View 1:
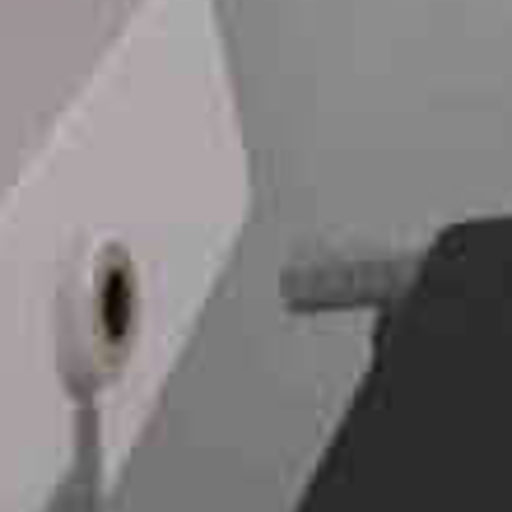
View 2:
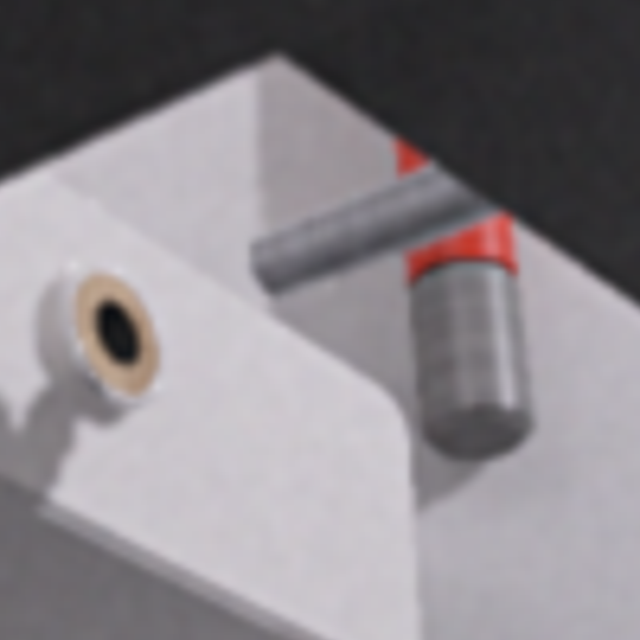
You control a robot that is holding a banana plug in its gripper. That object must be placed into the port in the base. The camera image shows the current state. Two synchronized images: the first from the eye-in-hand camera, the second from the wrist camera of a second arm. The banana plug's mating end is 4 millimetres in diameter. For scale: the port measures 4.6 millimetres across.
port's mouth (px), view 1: (115, 305)
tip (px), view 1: (285, 283)
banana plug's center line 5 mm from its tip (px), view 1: (362, 275)
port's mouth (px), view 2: (117, 333)
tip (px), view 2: (262, 271)
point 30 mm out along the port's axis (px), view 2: (550, 150)
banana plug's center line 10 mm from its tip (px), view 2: (407, 213)
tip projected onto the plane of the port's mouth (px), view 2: (117, 332)
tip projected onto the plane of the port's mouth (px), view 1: (115, 304)
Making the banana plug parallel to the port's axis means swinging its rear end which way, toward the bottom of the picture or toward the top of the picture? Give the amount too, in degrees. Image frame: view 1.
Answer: up, 1°
